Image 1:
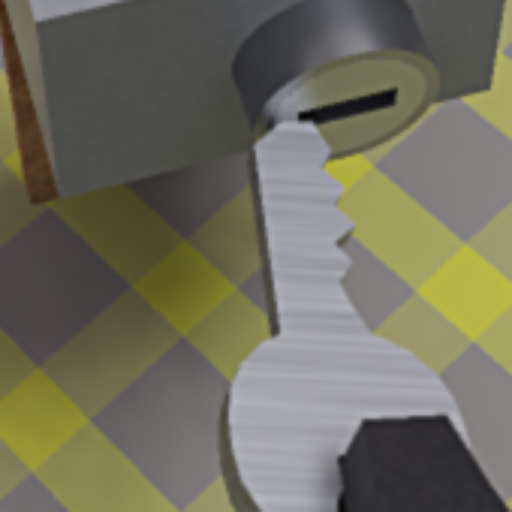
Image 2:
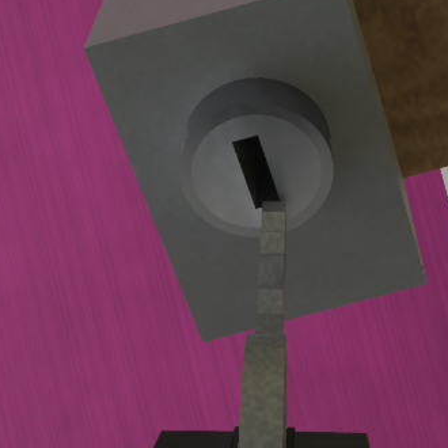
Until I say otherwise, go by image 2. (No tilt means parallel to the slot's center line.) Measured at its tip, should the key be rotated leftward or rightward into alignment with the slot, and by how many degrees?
Leftward, 2°
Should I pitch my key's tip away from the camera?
Yes.
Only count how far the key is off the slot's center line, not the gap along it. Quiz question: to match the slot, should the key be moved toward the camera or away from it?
Toward it
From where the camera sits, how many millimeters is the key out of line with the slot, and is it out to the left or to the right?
2.1 mm, to the right
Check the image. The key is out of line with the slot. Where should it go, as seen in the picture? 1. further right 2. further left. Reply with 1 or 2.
2
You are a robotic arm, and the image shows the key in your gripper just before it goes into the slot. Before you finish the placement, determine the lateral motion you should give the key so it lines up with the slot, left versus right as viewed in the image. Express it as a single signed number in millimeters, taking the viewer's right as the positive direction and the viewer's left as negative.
-2.1 mm
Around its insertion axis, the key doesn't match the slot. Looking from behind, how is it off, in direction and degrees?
Clockwise by 15°
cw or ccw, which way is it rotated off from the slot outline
cw
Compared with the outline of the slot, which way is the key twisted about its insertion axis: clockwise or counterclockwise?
It's twisted clockwise.
